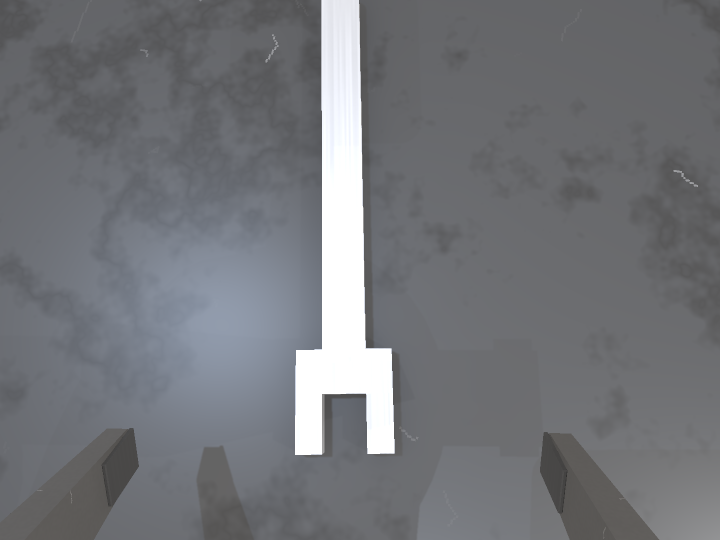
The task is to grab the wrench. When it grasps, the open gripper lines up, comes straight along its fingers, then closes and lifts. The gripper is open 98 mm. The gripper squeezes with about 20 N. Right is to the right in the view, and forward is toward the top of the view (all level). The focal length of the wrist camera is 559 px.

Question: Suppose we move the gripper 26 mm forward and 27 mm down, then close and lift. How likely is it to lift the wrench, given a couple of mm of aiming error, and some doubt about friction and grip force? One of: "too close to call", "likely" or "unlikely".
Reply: too close to call
